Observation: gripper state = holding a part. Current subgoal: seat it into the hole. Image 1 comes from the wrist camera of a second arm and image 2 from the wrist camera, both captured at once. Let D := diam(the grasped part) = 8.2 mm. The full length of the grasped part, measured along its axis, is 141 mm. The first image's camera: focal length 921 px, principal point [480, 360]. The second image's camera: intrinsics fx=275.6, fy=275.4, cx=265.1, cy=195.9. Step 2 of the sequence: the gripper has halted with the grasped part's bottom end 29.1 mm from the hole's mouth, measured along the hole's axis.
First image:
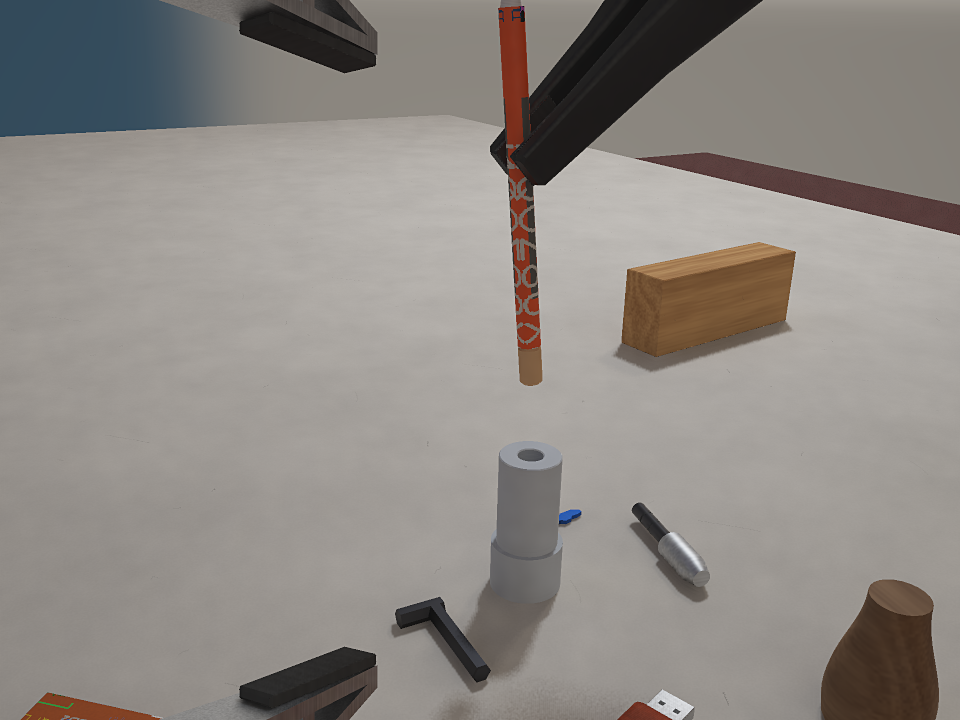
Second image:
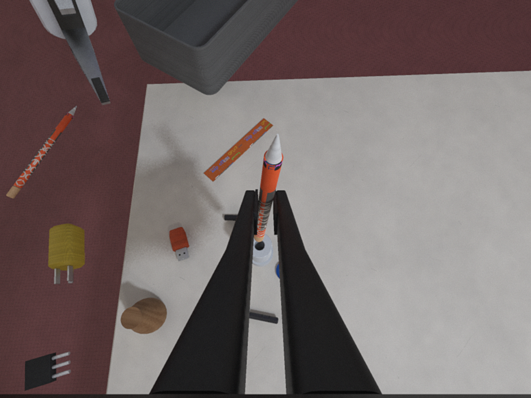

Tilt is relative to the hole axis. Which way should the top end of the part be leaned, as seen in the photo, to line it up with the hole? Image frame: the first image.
Right
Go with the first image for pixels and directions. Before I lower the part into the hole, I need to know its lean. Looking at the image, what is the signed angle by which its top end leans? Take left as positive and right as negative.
5°
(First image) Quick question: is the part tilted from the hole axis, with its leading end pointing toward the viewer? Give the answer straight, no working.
yes
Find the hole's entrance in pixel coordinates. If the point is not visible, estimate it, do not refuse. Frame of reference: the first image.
[530, 454]
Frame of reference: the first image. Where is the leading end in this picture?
[531, 382]
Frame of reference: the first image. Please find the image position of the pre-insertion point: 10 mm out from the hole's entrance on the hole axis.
[531, 430]
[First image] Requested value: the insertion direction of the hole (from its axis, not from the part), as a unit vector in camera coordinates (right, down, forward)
[-0.02, 0.93, 0.37]
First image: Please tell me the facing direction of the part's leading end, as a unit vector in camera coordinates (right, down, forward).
[0.07, 0.94, 0.33]
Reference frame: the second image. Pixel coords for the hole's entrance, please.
[259, 245]
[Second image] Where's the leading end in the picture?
[258, 237]
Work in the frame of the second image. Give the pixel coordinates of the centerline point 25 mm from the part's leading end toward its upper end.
[260, 228]
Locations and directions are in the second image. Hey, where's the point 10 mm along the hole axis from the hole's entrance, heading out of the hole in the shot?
[259, 243]
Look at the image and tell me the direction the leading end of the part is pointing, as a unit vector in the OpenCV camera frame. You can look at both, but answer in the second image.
[-0.07, 0.40, 0.91]
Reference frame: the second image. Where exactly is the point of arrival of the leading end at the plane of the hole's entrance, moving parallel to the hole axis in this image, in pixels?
[259, 243]
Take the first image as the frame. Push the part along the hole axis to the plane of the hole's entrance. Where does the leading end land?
[528, 455]
